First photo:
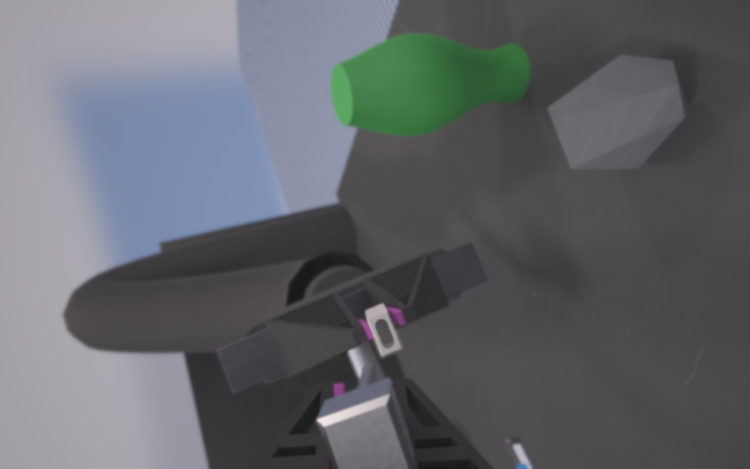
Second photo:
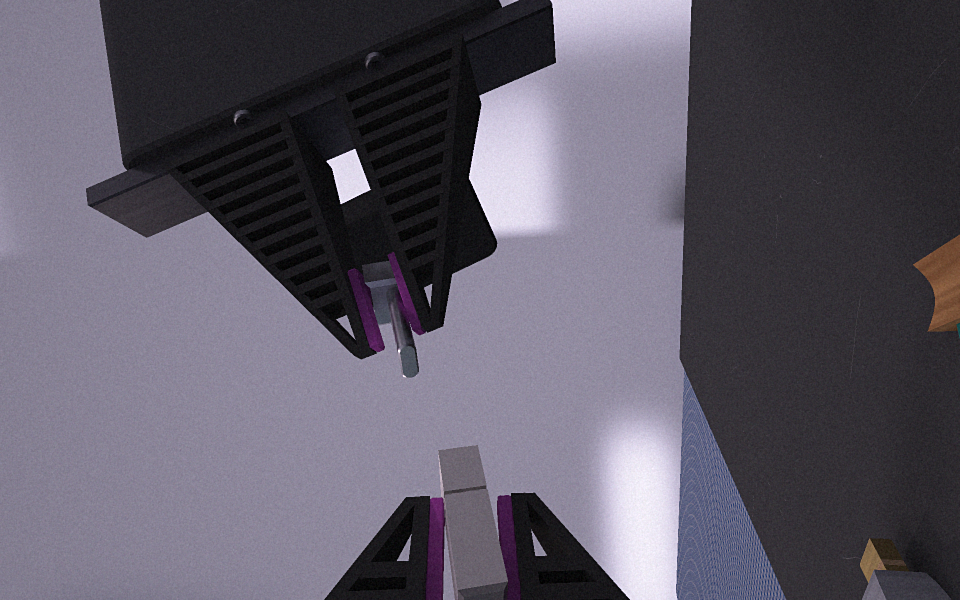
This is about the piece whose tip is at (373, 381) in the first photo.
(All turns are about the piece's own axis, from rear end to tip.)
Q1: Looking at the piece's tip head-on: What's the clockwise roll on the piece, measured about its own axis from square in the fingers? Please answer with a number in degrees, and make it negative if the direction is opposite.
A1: 17

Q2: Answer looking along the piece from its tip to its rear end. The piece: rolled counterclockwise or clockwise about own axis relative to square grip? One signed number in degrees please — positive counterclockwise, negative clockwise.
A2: -17

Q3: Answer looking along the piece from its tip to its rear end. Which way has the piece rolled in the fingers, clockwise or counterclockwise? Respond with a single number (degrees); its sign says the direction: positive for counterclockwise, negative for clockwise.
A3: -17

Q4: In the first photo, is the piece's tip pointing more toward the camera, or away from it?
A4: Away

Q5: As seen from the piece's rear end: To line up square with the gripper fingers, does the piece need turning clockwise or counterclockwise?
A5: Clockwise
